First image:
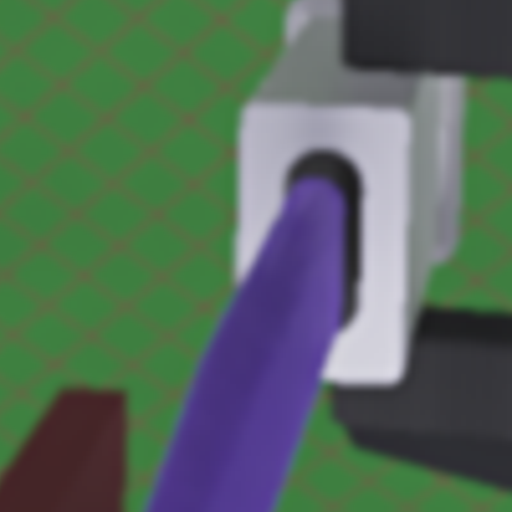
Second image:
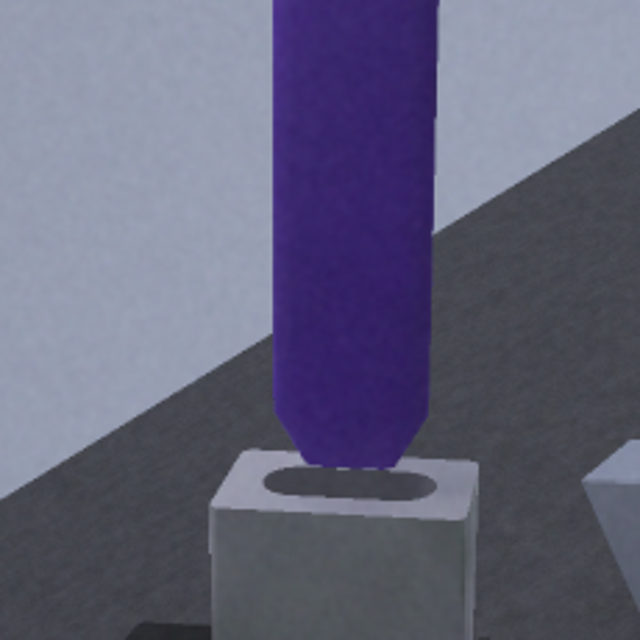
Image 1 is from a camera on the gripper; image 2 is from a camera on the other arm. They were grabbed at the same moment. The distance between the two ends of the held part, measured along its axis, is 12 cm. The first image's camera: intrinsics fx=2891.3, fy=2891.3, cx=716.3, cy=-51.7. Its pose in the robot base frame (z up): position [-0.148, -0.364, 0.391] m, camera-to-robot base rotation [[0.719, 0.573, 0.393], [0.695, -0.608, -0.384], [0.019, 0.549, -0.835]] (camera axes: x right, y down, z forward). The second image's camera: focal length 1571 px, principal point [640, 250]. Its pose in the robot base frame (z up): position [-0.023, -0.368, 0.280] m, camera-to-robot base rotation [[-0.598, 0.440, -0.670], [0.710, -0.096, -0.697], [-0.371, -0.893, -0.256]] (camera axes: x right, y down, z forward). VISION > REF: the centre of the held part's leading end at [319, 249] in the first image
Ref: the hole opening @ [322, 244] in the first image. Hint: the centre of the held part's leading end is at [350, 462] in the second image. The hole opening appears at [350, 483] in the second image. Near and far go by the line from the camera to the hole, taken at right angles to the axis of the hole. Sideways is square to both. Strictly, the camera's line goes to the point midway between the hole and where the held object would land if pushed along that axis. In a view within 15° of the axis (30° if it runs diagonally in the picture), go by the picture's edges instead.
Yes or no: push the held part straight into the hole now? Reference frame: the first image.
Yes. It's lined up and straight, so slide it straight in.
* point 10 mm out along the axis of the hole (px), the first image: [304, 282]
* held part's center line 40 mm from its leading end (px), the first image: [234, 441]
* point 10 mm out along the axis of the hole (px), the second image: [351, 356]
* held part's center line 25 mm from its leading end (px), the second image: [354, 130]
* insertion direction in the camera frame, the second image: [-0.06, 0.96, 0.26]
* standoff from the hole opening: 1.7 mm
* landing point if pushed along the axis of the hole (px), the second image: [350, 483]
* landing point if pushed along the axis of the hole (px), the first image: [322, 243]
